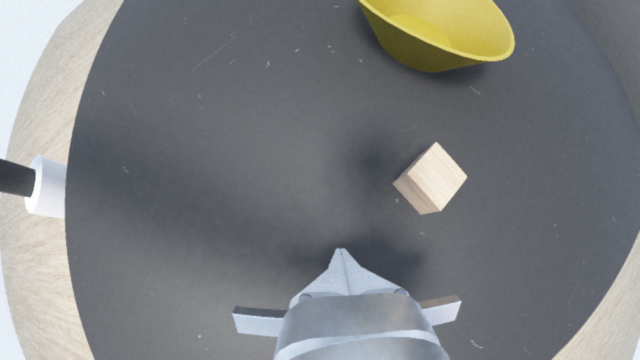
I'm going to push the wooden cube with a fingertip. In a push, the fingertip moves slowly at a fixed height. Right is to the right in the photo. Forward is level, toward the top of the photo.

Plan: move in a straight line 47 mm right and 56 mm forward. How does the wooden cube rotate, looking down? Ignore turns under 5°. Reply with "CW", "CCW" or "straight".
CW

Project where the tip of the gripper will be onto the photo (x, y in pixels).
(406, 168)

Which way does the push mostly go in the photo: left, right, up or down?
up

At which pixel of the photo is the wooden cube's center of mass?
(428, 180)

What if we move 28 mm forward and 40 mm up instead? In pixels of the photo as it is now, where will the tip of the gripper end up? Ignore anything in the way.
(345, 203)

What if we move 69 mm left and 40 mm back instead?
(237, 306)
